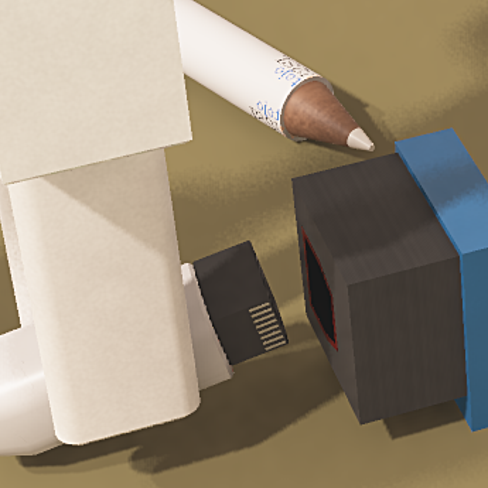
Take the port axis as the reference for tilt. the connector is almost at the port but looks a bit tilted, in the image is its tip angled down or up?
its tip is angled up.

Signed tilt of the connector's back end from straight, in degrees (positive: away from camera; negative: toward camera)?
+11°

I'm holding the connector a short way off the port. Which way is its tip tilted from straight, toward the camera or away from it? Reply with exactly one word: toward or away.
toward

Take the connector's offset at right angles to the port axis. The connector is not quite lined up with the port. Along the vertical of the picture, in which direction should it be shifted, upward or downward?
Downward

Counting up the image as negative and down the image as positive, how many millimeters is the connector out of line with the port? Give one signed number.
-1.8 mm
